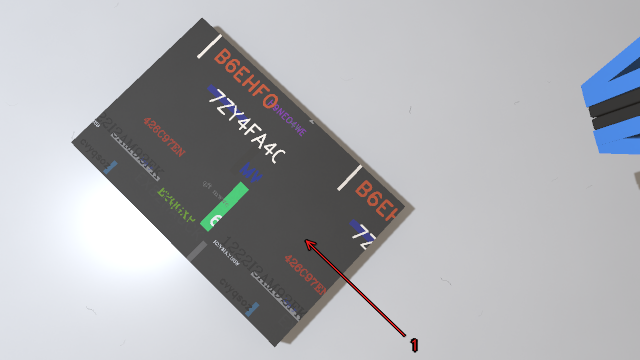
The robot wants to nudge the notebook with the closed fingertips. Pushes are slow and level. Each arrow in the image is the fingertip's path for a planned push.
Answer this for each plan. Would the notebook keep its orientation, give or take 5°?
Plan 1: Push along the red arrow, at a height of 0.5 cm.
Yes.
